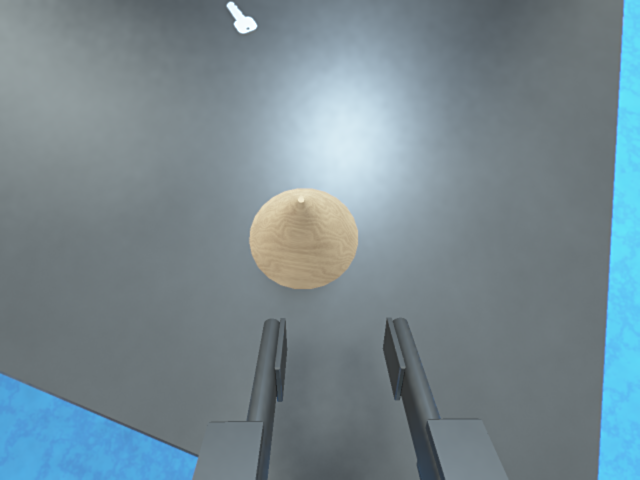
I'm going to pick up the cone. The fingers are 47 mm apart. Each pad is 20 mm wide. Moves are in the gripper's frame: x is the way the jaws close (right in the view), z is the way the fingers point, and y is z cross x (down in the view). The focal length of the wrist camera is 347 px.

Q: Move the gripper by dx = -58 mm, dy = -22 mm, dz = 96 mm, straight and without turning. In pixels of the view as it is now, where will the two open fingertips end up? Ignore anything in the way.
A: [209, 209] and [278, 209]

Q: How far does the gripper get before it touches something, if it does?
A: About 82 mm
